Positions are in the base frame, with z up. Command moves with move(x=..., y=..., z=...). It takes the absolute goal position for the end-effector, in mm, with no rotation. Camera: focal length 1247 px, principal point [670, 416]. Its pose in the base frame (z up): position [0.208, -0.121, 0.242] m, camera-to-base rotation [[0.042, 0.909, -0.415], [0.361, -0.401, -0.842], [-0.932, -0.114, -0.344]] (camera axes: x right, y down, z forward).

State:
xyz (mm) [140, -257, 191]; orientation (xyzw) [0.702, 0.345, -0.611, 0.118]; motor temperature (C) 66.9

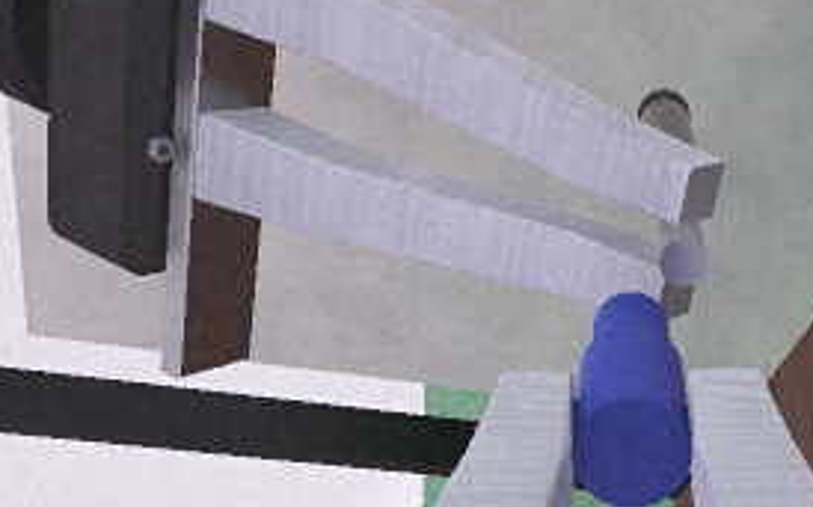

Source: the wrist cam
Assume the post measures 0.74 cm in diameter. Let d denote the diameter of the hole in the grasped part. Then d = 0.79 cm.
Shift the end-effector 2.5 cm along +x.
move(x=165, y=-257, z=191)
